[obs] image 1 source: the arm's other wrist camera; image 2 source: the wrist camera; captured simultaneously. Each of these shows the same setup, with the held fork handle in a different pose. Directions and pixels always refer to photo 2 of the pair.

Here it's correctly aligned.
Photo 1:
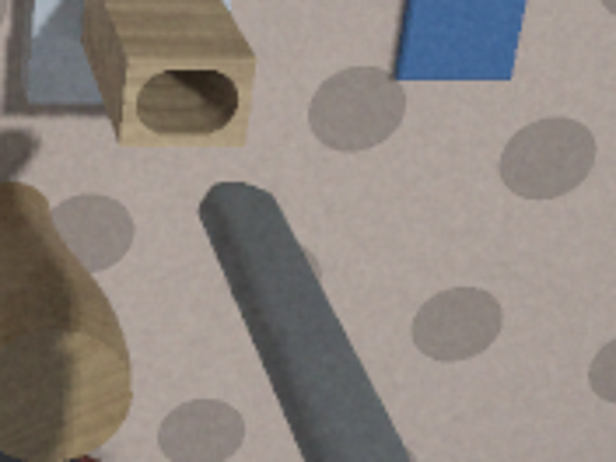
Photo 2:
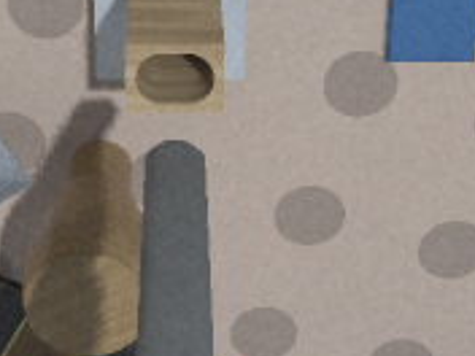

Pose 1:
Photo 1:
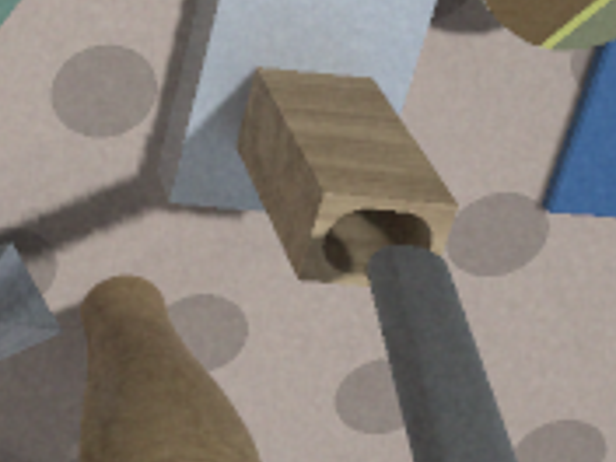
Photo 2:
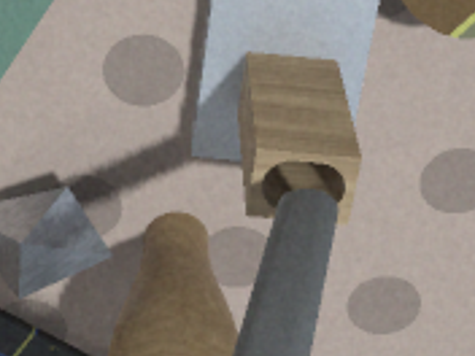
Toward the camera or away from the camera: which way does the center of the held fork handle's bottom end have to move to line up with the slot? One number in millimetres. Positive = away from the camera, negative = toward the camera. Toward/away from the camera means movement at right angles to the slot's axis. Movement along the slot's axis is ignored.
3.1

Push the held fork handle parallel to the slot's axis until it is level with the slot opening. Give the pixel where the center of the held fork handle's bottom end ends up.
(306, 172)

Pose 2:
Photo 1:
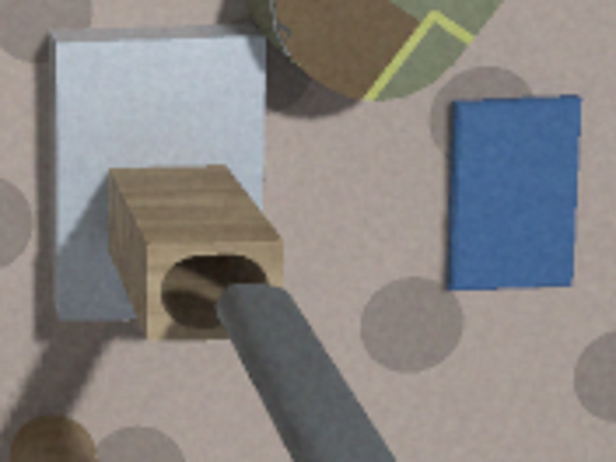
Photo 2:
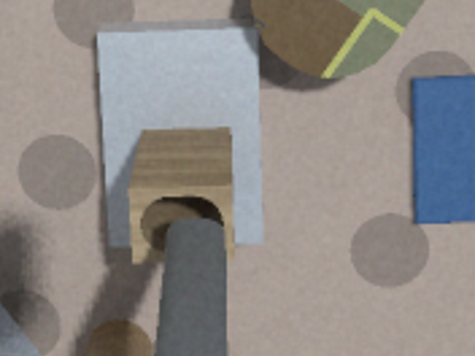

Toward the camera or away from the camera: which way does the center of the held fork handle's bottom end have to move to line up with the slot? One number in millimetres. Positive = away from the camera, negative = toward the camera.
2.6

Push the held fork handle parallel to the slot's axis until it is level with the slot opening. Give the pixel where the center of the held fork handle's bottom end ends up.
(197, 212)

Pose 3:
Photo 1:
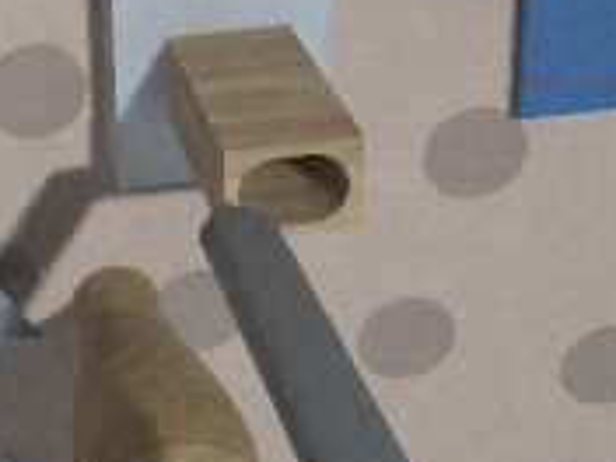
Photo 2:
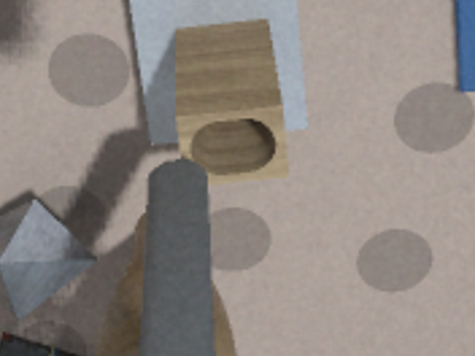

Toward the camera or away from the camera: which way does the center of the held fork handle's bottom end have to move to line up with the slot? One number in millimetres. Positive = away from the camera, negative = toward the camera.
-0.6

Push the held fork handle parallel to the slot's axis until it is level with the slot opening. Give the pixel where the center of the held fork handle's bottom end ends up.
(177, 152)
